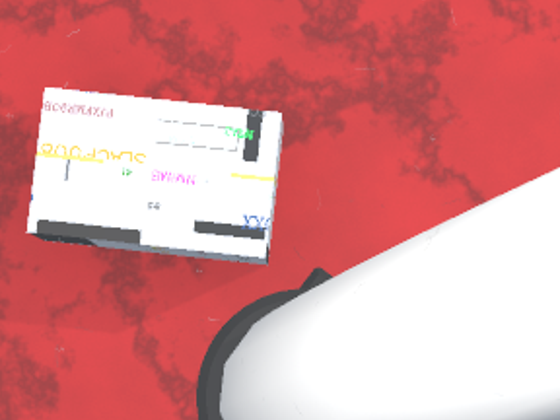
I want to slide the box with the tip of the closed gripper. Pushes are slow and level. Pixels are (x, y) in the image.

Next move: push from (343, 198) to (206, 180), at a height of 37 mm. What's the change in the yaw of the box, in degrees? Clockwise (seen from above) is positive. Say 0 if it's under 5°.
0

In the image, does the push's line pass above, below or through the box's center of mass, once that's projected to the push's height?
Through it

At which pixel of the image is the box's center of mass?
(159, 178)

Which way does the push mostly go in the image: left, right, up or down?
left
